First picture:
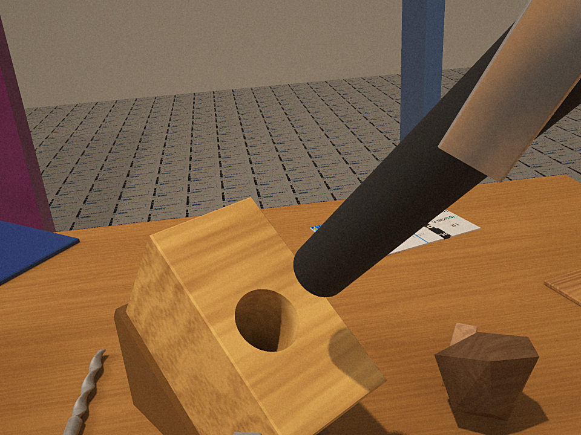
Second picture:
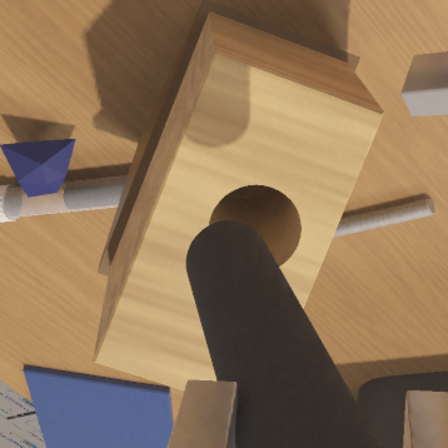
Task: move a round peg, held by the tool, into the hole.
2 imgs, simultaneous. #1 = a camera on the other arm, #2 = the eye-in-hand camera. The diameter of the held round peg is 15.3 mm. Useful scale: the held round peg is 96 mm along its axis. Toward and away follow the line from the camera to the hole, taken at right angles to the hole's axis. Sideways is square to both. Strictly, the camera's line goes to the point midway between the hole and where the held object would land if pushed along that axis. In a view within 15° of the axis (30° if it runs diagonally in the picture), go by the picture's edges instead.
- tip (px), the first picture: (320, 269)
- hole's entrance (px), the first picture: (267, 319)
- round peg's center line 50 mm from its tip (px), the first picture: (434, 165)
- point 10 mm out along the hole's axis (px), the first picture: (279, 303)
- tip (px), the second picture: (227, 261)
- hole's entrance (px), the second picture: (255, 229)
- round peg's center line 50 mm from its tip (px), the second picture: (274, 374)
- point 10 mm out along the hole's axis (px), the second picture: (258, 248)
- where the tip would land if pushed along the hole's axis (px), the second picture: (223, 215)
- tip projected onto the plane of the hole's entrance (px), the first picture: (288, 310)
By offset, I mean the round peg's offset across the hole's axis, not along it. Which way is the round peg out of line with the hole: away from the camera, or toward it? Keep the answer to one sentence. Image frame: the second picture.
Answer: It is out of line toward the camera.
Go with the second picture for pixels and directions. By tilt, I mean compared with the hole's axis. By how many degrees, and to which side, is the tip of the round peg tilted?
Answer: 6° to the left
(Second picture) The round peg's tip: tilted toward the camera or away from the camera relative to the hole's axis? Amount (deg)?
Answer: away, 5 degrees
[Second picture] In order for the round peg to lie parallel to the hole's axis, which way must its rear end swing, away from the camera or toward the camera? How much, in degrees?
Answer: away, 5 degrees
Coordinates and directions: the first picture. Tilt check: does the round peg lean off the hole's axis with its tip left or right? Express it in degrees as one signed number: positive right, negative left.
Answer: -5
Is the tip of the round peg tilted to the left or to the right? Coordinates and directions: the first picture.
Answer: The tip is tilted to the left.
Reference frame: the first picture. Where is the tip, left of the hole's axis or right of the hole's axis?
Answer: right
